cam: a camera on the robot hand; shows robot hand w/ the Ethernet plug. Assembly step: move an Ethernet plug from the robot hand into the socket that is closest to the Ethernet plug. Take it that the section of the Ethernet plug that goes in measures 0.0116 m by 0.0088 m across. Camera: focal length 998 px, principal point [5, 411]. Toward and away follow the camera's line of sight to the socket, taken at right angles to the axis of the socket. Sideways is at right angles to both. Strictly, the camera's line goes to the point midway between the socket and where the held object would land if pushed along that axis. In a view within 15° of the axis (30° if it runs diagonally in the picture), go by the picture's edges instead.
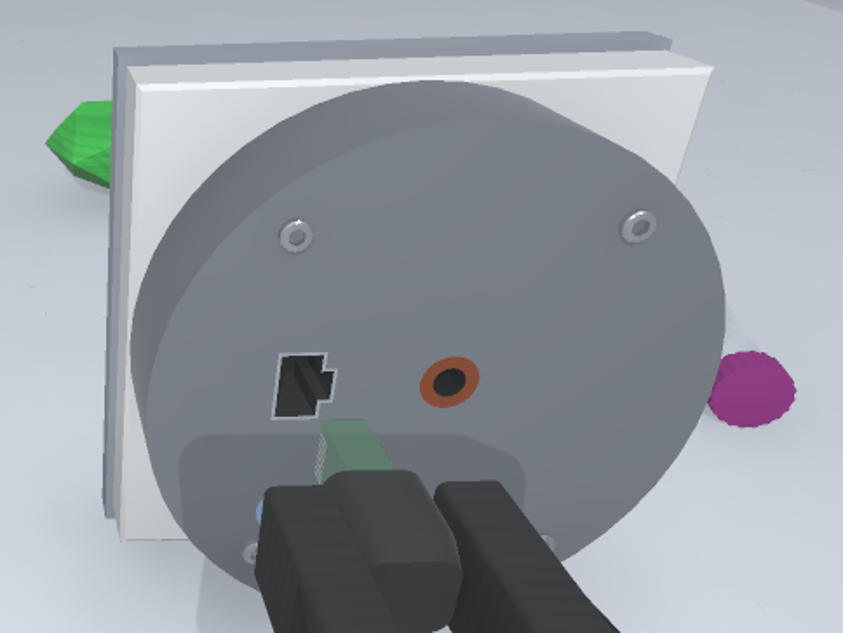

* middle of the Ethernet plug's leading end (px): [338, 450]
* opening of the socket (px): [298, 386]
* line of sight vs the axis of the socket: 33 degrees
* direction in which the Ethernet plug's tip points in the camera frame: [0.02, -0.51, 0.86]
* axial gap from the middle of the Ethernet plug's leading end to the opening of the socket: 23.6 mm
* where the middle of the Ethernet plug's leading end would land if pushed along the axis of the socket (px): [299, 377]
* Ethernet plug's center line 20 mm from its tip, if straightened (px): [380, 528]
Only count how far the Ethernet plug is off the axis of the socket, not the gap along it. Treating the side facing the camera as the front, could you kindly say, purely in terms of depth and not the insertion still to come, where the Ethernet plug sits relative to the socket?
In front of it
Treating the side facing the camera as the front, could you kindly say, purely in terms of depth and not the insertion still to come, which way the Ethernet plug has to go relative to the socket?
Toward the back
